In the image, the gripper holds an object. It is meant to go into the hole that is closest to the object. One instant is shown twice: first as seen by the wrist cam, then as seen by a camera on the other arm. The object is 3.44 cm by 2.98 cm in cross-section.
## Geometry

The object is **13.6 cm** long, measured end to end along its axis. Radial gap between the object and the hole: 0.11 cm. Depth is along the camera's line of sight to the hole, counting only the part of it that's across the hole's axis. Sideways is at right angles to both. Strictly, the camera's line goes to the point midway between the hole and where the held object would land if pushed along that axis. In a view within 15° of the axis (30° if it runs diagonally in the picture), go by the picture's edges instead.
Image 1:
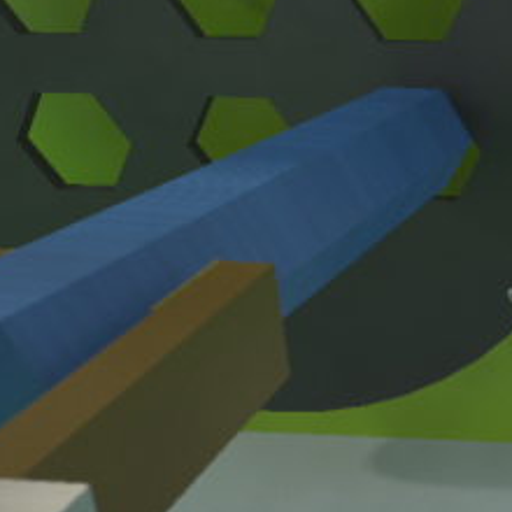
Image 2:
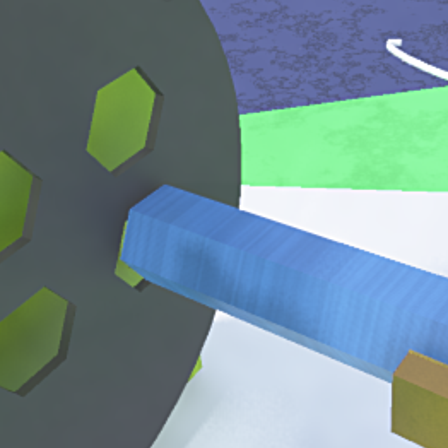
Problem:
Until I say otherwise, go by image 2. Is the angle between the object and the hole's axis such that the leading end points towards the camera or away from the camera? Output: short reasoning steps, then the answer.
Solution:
If it were straight, the object would be seen about 54° from end-on
It's seen about 50° from end-on
Its back end leans 54 - 50 = 4° towards the camera, so its leading end points away from the camera
So: away
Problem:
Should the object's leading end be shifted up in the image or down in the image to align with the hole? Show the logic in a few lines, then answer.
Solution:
Leading end at [155, 232], hole at [150, 243]
Gap along the axis ≈ 3.2 mm
Pushed straight in, it lands at [148, 229]
Its miss has a component of 11.8 px up in the image
Scale that way ≈ 2.88 px/mm
Offset = 11.8 / 2.88 = 4.1 mm
So: down
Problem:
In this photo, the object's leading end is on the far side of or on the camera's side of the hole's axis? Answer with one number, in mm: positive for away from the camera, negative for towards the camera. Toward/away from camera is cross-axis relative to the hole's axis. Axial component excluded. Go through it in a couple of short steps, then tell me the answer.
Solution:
Image 2: leading end at [155, 232], hole at [150, 243]
Image 1: leading end at [415, 137], hole at [421, 151]
Let g be the gap along the axis, d the offset away from image 2's camera, and s the offset downward in image 2
s ≈ -4.1 mm
In image 2 it looks 0.1 mm out along the axis: 0.81 g + 0.58 d = 0.1
In image 1 it looks -4.3 mm across the axis (down is positive): 1.0 d = -4.3
Solving: g = 3.2 mm, d = -4.3 mm
So: -4.3
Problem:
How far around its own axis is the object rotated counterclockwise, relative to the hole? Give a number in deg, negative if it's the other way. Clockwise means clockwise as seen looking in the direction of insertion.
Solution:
-1
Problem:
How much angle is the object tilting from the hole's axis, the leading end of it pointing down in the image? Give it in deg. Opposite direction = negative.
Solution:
+1
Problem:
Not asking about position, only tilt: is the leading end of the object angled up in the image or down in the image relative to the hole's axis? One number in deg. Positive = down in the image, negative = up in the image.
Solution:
+1
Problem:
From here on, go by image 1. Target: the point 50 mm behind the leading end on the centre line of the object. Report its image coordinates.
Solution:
[321, 194]
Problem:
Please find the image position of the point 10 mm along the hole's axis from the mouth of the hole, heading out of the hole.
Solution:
[407, 164]
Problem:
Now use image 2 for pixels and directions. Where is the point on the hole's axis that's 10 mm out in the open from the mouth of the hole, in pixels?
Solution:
[172, 252]
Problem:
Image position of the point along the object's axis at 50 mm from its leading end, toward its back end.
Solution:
[271, 276]
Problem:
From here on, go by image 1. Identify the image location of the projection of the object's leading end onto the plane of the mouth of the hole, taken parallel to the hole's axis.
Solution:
[420, 133]
